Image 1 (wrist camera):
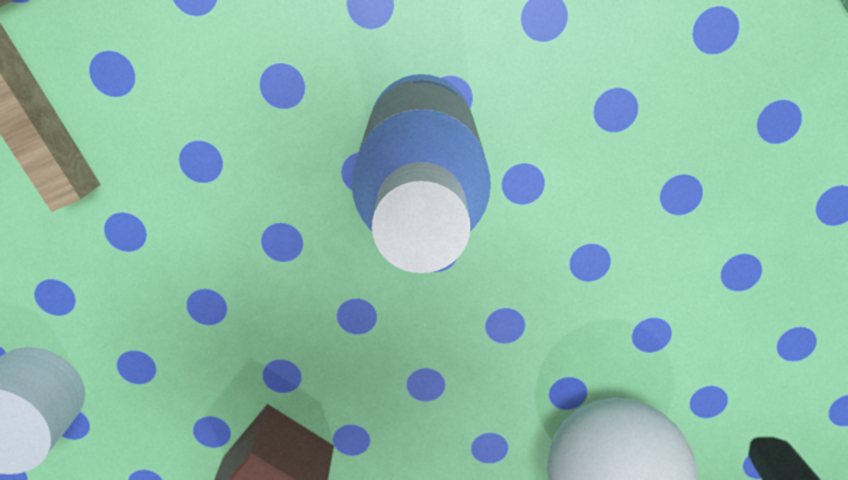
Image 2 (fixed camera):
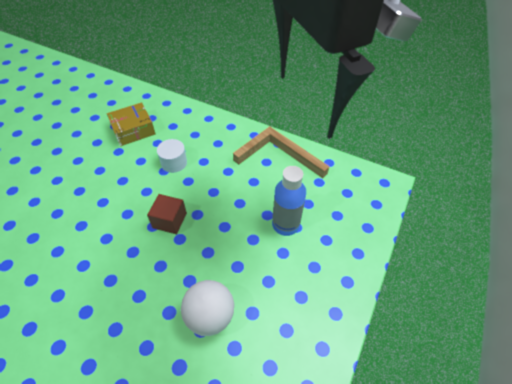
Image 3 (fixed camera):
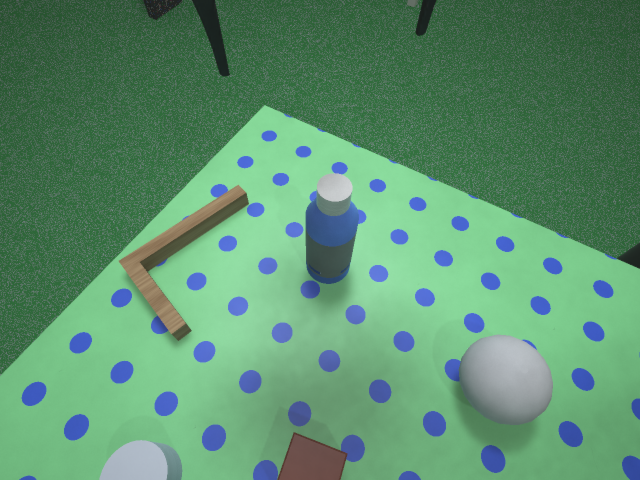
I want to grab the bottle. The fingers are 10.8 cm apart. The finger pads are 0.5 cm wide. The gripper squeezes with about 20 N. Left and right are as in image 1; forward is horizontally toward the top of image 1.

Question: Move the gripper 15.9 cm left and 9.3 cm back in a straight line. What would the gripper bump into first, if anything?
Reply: Nothing
